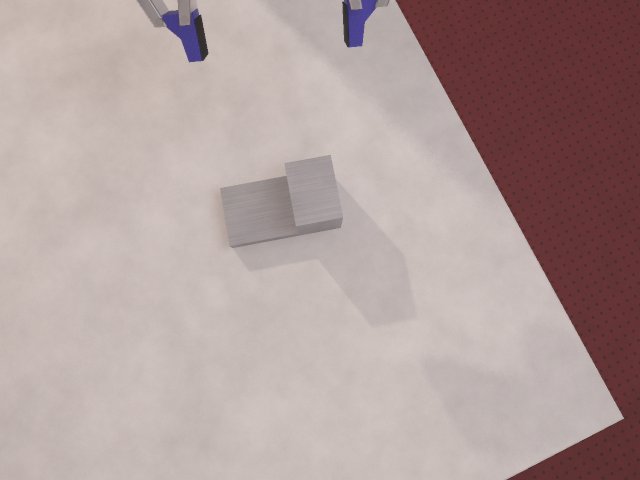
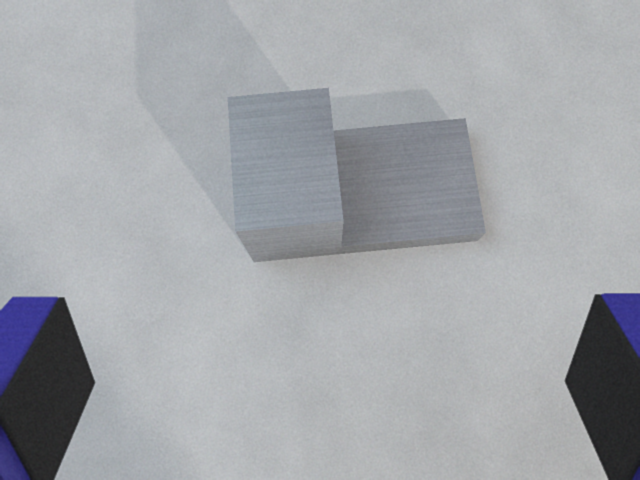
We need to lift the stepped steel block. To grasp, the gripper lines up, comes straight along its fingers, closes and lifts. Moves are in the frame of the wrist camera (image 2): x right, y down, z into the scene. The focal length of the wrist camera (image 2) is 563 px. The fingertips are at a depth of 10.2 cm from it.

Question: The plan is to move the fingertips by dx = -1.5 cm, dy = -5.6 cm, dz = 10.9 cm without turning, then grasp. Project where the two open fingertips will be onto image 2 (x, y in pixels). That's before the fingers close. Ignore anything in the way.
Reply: (165, 139) and (405, 137)

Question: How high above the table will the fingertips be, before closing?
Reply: 4.5 cm

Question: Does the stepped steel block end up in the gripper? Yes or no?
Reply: Yes

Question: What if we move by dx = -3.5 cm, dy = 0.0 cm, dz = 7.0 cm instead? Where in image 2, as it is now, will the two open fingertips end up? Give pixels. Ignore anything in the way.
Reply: (63, 300) and (356, 298)

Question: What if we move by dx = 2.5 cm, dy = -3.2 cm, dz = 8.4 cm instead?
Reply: (264, 199) and (537, 197)

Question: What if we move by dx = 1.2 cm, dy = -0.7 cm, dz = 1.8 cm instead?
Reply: (170, 293) and (594, 290)

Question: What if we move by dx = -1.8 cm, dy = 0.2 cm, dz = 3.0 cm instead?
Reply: (58, 325) and (440, 323)

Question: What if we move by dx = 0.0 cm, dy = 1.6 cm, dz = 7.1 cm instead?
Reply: (179, 352) and (471, 350)

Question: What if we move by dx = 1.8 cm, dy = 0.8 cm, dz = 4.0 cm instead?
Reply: (218, 344) and (574, 342)
